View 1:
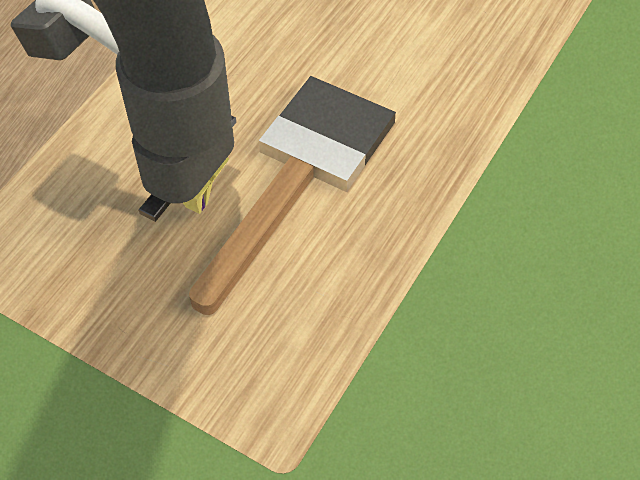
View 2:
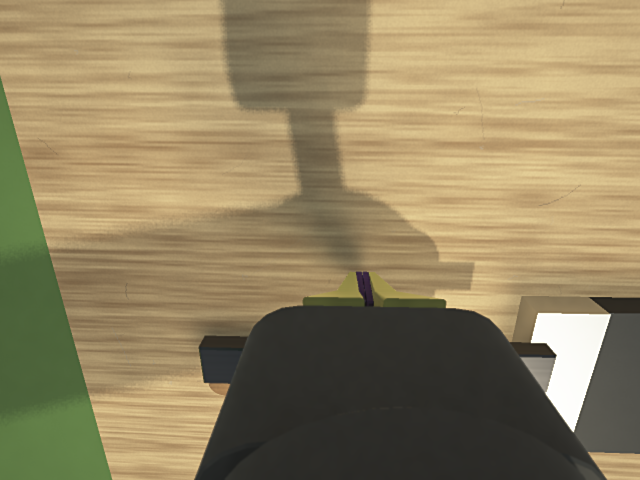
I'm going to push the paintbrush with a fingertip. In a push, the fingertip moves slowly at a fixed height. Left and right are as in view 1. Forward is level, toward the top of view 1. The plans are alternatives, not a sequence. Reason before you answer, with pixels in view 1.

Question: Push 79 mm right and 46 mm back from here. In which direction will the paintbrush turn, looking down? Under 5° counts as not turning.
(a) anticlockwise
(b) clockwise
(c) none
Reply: Center of mass: (303, 165)
Path: (196, 206) to (315, 264)
Looking along the push, its line passes 66 mm right of the center of mass.
Pushing on the right turns it counterclockwise.
Answer: a

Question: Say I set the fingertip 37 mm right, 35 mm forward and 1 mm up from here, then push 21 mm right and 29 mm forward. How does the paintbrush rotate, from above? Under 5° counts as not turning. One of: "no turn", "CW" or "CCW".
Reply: Center of mass: (303, 165)
Path: (254, 163) to (286, 130)
Looking along the push, its line passes 27 mm left of the center of mass.
Pushing on the left turns it clockwise.
Answer: CW

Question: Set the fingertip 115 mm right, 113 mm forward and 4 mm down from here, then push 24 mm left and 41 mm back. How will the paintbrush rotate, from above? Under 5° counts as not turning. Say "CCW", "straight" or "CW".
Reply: Center of mass: (303, 165)
Path: (364, 83) to (332, 126)
The line of the push goes through the center of mass.
That leaves almost no lever to turn it.
Answer: straight
